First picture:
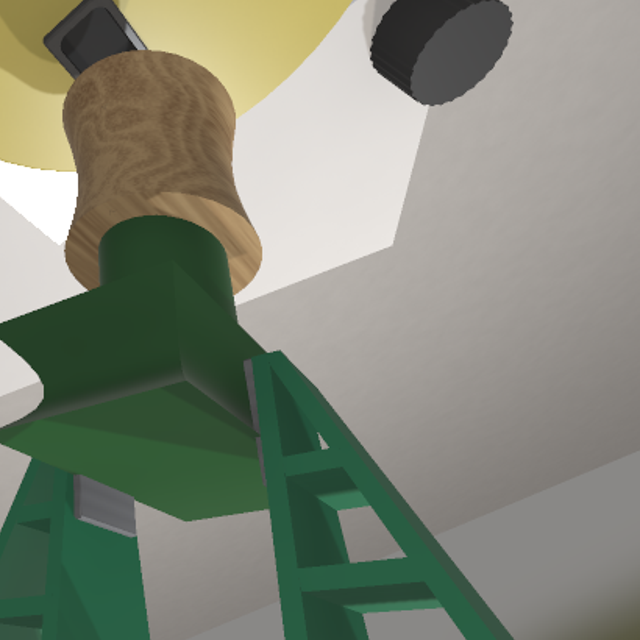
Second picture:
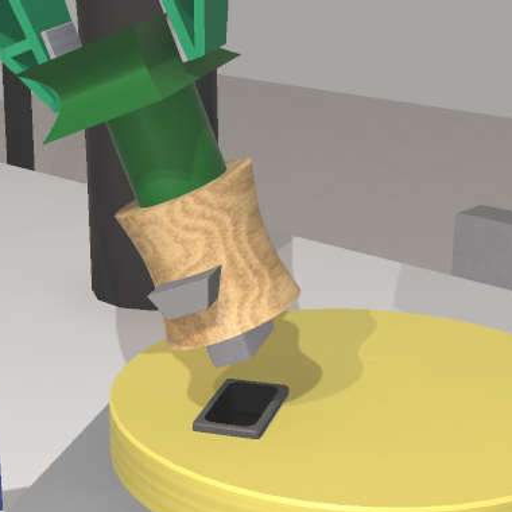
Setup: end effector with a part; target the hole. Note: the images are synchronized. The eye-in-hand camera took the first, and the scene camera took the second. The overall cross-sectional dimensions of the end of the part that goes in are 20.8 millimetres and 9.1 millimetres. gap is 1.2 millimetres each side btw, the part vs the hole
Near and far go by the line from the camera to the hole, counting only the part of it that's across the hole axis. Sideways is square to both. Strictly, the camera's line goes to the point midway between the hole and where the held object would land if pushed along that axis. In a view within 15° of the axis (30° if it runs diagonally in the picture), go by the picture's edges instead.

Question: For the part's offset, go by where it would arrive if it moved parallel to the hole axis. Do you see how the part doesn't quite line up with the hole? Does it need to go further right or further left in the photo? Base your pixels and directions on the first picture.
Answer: It needs to go further left.

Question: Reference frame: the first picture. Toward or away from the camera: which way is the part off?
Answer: Away from the camera

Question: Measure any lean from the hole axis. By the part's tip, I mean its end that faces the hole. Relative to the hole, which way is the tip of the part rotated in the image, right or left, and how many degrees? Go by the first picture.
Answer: Right, 22 degrees

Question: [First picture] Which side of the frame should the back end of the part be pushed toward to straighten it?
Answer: Right

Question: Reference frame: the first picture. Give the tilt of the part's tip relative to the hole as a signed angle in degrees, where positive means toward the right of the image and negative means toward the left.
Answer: +22°
